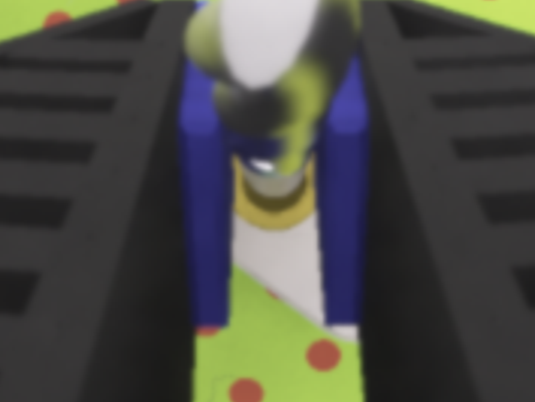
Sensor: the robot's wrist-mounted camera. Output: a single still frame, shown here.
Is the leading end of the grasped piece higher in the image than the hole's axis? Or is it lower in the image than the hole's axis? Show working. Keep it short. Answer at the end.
Bottom at (274, 168), hole at (274, 181)
Gap along the axis ≈ 10.7 mm
Pushed straight in, it lands at (274, 175)
Its miss has a component of 6.3 px toward the top of the picture
Scale that way ≈ 9.32 px/mm
Offset = 6.3 / 9.32 = 0.7 mm
Answer: higher
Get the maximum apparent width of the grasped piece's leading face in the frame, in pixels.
47 px
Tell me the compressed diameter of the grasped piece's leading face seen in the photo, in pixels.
45 px
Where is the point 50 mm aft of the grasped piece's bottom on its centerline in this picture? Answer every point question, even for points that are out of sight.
(273, 96)
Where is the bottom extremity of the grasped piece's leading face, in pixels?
(274, 191)
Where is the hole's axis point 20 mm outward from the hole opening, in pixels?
(274, 168)
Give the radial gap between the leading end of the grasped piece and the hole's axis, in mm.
0.7 mm
